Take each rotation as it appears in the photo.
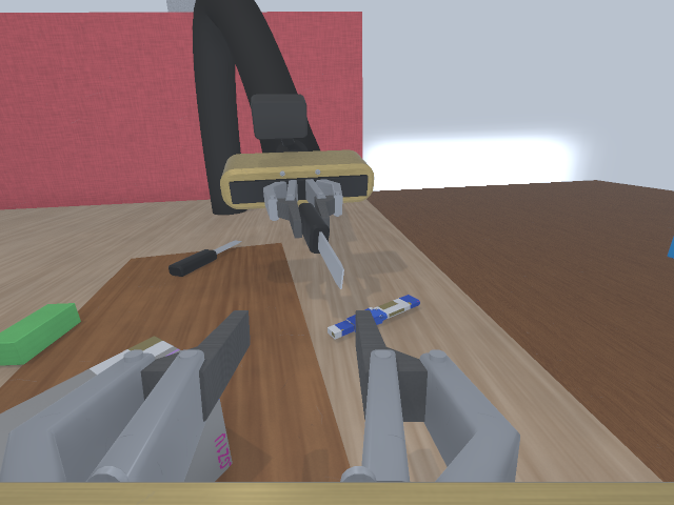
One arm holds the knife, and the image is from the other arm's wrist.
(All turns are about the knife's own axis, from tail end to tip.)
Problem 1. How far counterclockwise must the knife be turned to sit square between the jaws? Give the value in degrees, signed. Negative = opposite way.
7
